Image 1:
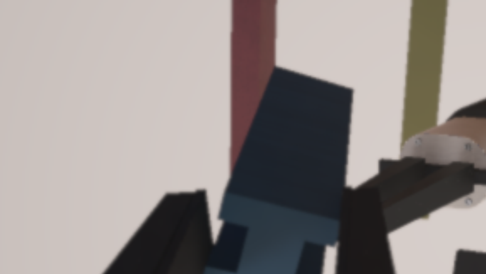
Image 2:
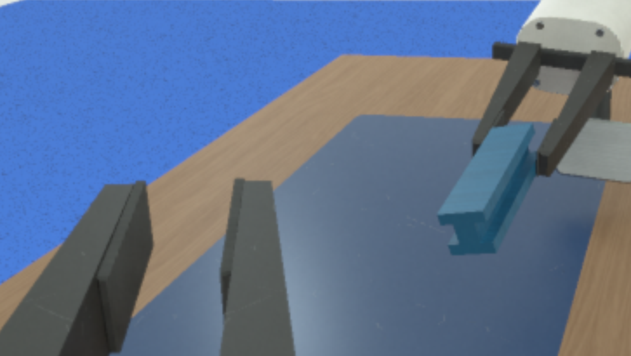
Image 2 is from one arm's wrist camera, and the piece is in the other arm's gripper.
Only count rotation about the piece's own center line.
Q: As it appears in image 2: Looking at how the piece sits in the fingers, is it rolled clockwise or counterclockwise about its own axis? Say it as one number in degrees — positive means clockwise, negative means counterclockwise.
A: -18.0

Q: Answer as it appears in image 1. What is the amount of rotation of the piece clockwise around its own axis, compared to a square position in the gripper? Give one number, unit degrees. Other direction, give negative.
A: 18.0
